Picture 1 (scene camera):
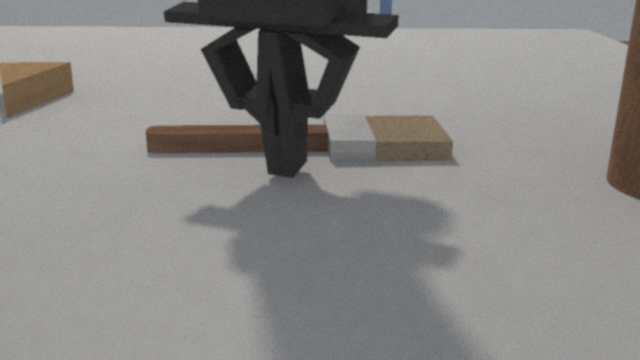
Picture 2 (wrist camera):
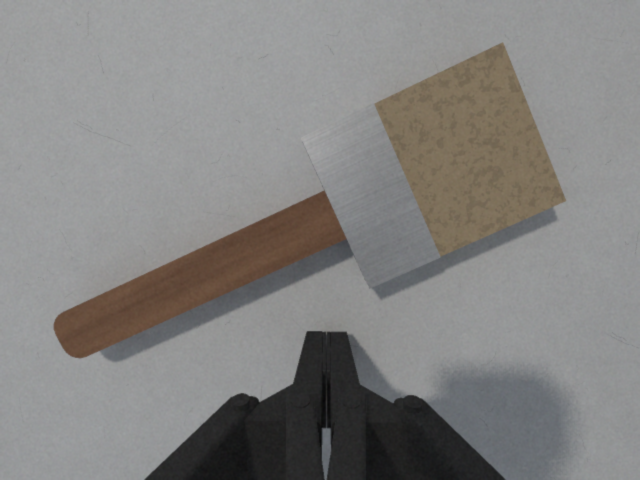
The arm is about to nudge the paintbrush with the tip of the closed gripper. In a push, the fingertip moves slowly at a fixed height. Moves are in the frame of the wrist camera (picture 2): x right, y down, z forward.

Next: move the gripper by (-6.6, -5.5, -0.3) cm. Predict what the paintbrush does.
It slides, and turns clockwise by about 30° (seen from above).

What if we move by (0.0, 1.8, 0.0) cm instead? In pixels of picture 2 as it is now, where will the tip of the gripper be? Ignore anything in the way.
(326, 405)

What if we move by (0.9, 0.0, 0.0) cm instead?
(349, 356)

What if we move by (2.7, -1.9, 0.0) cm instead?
(399, 305)

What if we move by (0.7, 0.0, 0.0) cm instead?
(345, 356)
